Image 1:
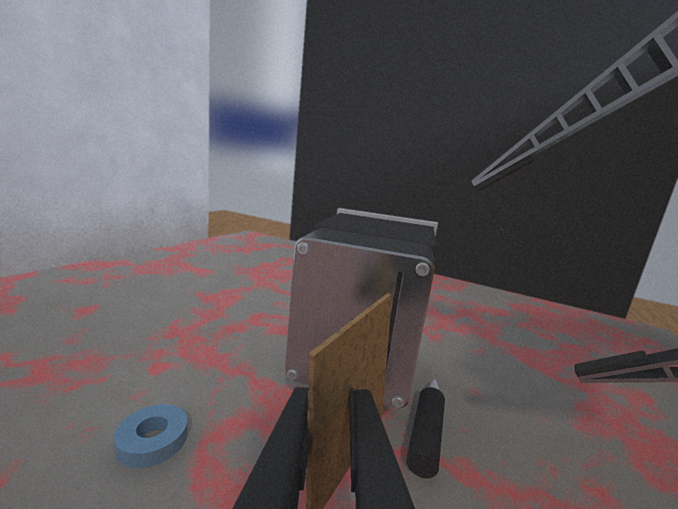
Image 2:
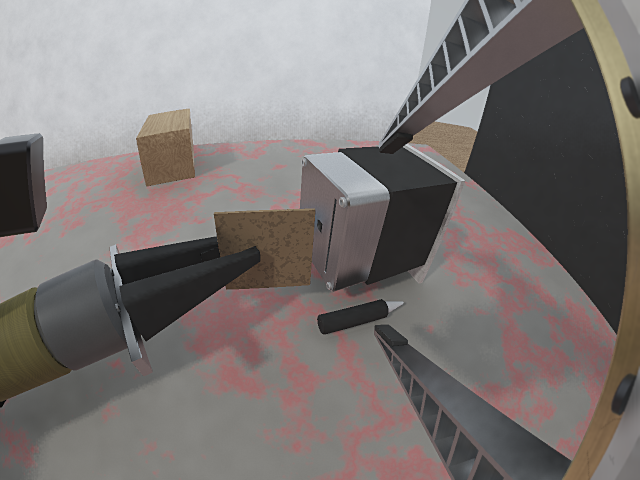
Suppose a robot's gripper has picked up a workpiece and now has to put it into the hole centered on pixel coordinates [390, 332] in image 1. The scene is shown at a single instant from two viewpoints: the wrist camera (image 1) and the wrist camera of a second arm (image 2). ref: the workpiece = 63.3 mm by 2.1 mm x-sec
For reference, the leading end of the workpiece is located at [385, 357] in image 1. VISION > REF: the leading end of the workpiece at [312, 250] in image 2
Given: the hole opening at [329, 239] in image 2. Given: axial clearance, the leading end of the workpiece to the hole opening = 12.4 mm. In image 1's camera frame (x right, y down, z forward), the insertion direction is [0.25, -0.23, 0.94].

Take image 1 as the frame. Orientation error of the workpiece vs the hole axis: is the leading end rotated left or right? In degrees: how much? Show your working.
Leading end at [385, 357]
50 mm back along its center line: [330, 422]
If it were straight, that would be at [367, 436]
The difference has a component of 40.0 px left
At about 3.03 px/mm, that's 40.0 / 3.03 = 13.2 mm
Its tail end leans asin(13.2 / 50) = 15° that way, so its leading end points right
So: Right, 15°

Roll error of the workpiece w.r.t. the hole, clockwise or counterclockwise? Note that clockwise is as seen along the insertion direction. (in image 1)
Counterclockwise

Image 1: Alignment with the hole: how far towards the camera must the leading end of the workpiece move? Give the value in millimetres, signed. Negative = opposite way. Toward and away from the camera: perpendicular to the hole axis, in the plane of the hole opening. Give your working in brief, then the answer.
Image 1: leading end at [385, 357], hole at [390, 332]
Image 2: leading end at [312, 250], hole at [329, 239]
Let g be the gap along the axis, d the offset away from image 1's camera, and s the offset to the right in image 1
s ≈ 0.1 mm
In image 1 it looks 11.4 mm out along the axis: 0.46 g + 0.89 d = 11.4
In image 2 it looks 13.2 mm out along the axis: 0.91 g + 0.3 d - 0.29 s = 13.2
Solving: g = 12.4 mm, d = 6.4 mm
So: 6.4
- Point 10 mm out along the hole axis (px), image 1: [387, 342]
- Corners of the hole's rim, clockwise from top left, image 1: [397, 272], [402, 273], [383, 387], [378, 386]
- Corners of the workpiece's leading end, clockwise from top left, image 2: [315, 209], [315, 211], [310, 284], [309, 282]
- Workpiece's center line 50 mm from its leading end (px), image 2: [238, 253]
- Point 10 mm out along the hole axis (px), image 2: [316, 242]
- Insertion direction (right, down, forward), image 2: [0.90, -0.21, 0.39]
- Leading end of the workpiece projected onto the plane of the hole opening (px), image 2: [328, 246]
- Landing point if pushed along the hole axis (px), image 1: [387, 344]
